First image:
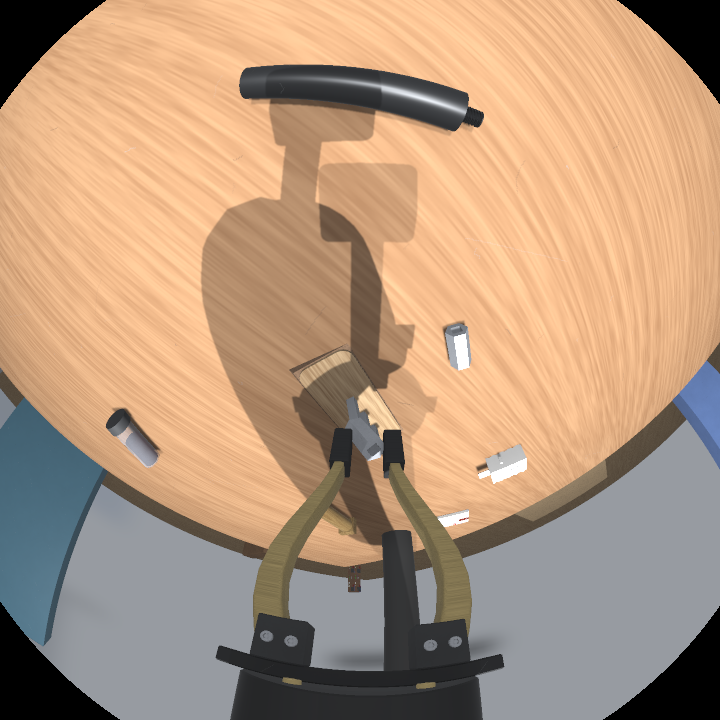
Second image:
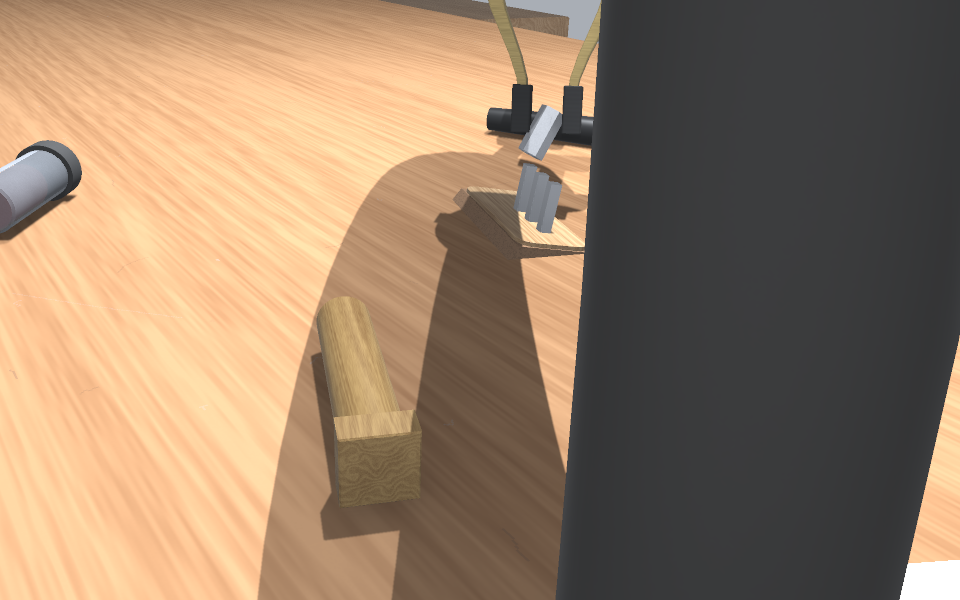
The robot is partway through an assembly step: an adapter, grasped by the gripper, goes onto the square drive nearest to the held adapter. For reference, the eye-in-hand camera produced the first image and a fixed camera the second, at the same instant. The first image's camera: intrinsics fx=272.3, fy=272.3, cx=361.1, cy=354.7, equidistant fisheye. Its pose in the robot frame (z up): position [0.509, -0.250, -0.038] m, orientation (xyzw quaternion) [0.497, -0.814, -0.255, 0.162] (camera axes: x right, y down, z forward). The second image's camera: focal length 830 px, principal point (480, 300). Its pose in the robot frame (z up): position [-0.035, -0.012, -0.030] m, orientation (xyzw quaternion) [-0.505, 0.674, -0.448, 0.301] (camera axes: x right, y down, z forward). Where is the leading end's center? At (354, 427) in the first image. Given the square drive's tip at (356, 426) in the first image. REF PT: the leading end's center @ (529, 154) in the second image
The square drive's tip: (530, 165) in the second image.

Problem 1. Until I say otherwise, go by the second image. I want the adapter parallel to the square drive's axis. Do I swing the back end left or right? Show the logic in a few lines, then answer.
Leading end at (529, 154)
20 mm back along its center line: (547, 122)
If it were straight, that would be at (537, 119)
The difference has a component of 9.9 px right
At about 1.79 px/mm, that's 9.9 / 1.79 = 5.5 mm
Its back end leans asin(5.5 / 20) = 16° that way, so its leading end points left
Answer: Left

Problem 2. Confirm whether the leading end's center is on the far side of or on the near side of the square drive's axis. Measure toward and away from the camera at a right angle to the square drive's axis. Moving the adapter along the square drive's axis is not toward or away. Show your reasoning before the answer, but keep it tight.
The second image: leading end at (529, 154), square drive at (530, 165)
The first image: leading end at (354, 427), square drive at (356, 426)
Let g be the gap along the axis, d the offset away from the second image's camera, and s the offset to the right in the second image
s ≈ -1.6 mm
In the second image it looks 5.6 mm out along the axis: 0.98 g + 0.2 d = 5.6
In the first image it looks 0.2 mm out along the axis: 0.72 g - 0.69 d + 0.05 s = 0.2
Solving: g = 4.8 mm, d = 4.6 mm
Answer: Far side

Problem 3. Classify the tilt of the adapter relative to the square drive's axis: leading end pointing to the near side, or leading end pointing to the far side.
Near side
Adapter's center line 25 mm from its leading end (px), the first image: (372, 447)
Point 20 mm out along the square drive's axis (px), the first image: (361, 449)
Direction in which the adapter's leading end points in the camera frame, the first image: [-0.40, -0.23, 0.89]
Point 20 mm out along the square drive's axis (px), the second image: (538, 129)
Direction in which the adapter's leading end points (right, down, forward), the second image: [-0.48, 0.87, 0.12]
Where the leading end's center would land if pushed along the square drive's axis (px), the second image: (527, 162)
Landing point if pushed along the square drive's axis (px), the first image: (353, 422)
